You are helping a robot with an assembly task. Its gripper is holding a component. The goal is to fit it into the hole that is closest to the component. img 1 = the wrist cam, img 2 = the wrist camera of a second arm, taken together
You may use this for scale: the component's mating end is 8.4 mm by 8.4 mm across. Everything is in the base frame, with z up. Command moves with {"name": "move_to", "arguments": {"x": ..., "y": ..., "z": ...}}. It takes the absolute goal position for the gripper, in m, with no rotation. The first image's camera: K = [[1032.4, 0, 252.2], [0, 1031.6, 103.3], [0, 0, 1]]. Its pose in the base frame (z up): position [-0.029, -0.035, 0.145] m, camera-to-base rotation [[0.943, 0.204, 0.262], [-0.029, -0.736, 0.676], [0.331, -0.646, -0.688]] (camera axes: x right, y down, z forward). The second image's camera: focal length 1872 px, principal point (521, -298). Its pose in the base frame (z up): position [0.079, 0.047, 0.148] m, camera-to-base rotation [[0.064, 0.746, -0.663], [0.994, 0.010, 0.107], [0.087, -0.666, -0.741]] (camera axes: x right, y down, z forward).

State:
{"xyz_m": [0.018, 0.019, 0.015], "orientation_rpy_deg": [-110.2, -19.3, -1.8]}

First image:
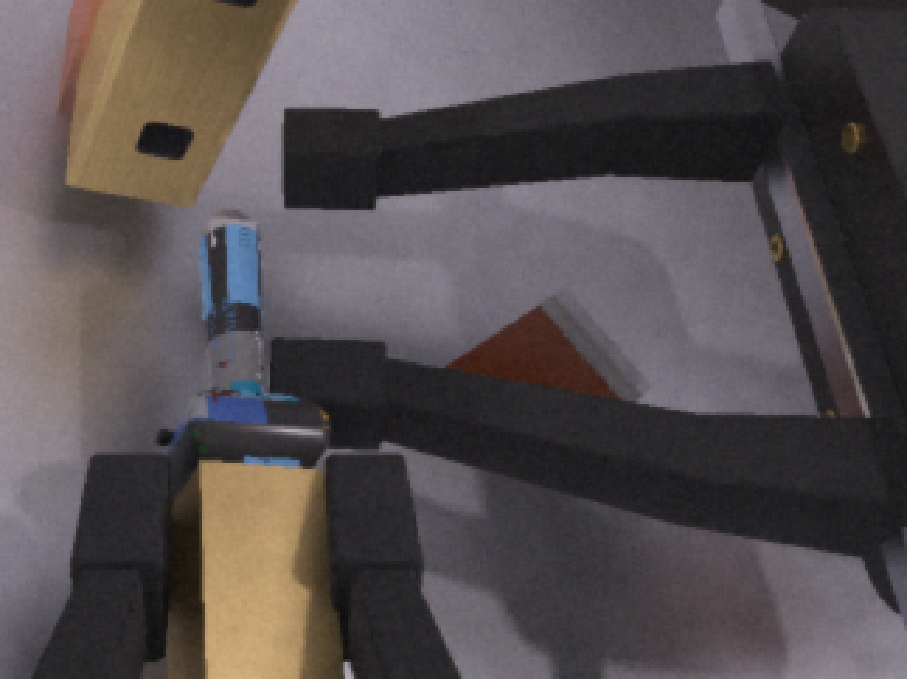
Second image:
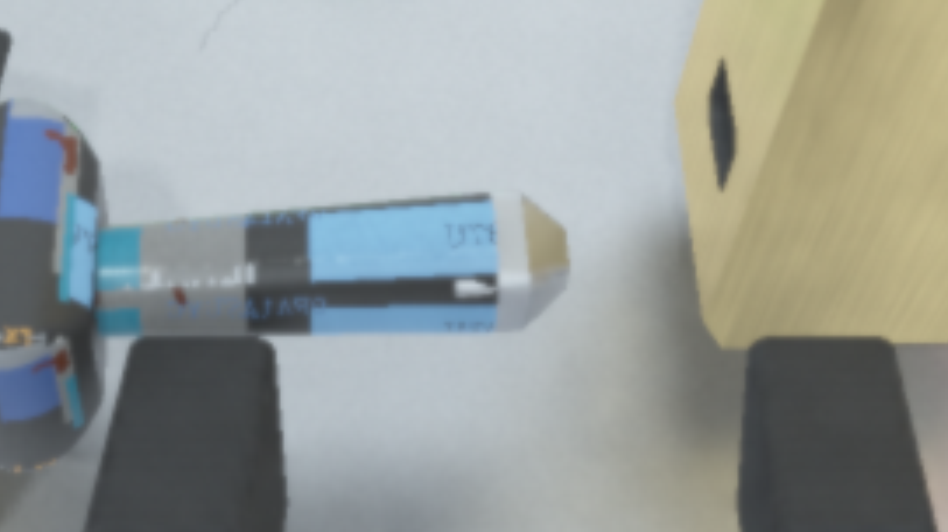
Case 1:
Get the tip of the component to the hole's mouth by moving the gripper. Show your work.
Now at [0.018, 0.019, 0.015]
Move by [-0.011, 0.014, 0.000]
x: 0.018 - 0.011 = 0.007
y: 0.019 + 0.014 = 0.033
z: 0.015 + 0.000 = 0.015
Answer: {"name": "move_to", "arguments": {"x": 0.007, "y": 0.033, "z": 0.015}}
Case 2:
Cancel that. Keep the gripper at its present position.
{"name": "move_to", "arguments": {"x": 0.018, "y": 0.019, "z": 0.015}}
